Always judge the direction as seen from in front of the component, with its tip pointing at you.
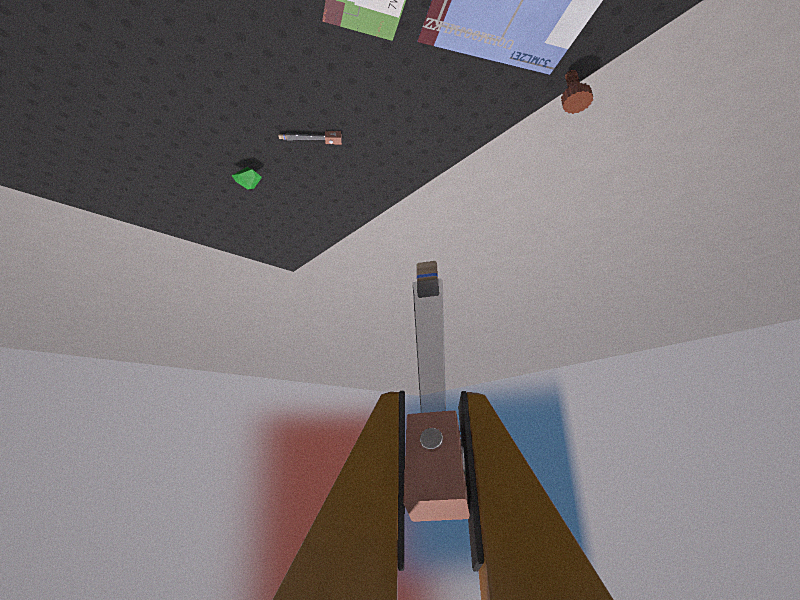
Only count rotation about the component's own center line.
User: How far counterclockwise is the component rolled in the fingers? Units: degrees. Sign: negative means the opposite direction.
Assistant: -10.4
